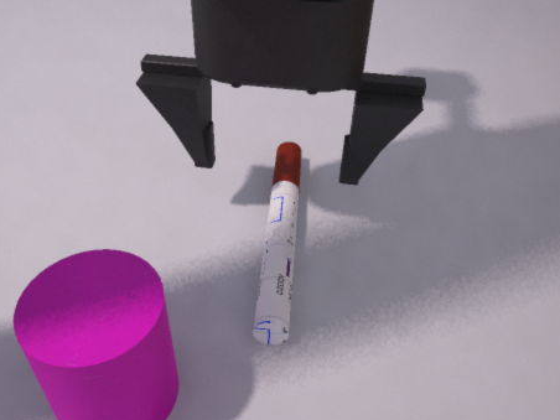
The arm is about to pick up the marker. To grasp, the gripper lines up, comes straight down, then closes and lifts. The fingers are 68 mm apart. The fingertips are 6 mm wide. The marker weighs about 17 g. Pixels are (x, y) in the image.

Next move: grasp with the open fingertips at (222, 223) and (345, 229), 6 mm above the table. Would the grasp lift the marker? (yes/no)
yes
